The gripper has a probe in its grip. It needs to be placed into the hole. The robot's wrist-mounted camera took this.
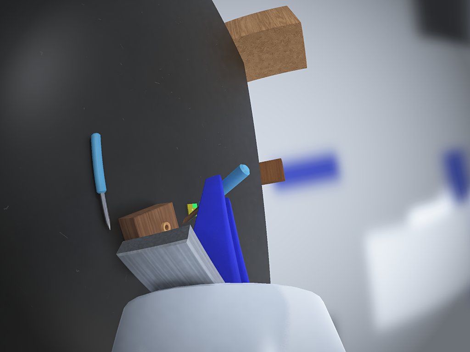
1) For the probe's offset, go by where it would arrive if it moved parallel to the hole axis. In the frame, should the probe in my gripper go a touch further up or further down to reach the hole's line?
down
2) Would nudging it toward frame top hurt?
Yes
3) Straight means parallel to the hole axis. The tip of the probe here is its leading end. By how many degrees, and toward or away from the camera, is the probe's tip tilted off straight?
20 degrees, away from the camera.
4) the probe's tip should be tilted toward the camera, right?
yes
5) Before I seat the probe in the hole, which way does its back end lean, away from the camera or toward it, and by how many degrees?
Toward the camera, by 20 degrees.
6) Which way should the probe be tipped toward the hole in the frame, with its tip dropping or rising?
rising
